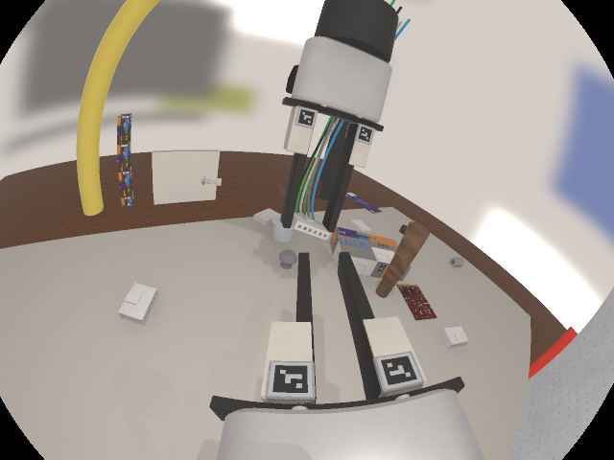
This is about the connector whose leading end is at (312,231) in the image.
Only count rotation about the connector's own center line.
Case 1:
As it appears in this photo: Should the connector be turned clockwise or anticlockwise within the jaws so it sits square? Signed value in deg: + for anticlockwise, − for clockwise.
16
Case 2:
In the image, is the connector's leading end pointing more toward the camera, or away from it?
Toward
